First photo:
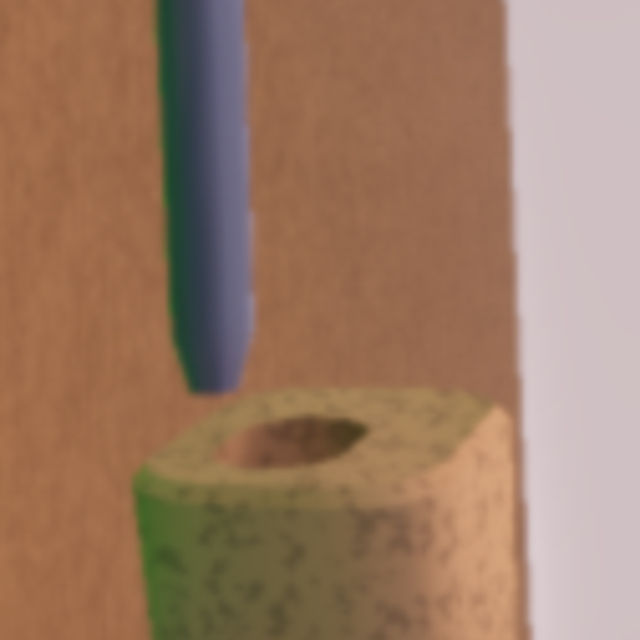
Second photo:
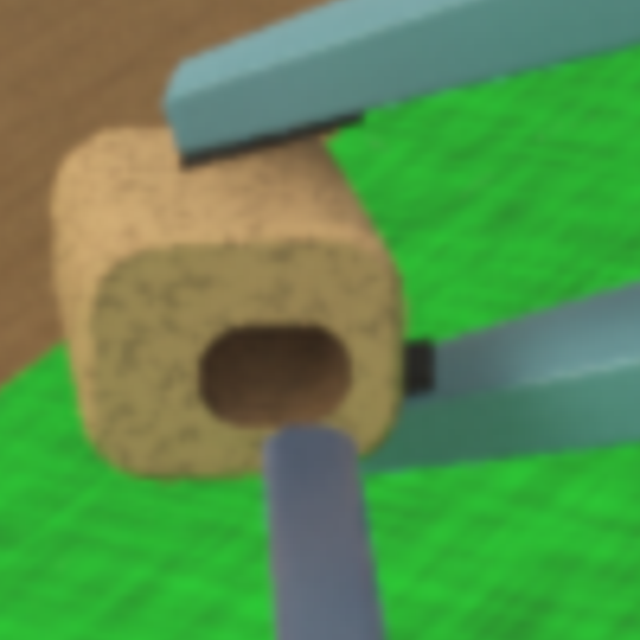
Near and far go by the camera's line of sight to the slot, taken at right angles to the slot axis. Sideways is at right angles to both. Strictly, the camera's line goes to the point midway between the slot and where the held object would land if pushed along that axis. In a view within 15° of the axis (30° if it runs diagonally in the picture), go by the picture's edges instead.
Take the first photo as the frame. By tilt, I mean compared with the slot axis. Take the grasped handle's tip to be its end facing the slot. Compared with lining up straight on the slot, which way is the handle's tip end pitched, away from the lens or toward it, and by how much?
Toward the lens, 5°

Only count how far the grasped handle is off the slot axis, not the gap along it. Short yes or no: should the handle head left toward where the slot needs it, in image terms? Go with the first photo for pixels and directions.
No

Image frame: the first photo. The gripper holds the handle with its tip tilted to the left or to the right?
The tip is tilted to the left.
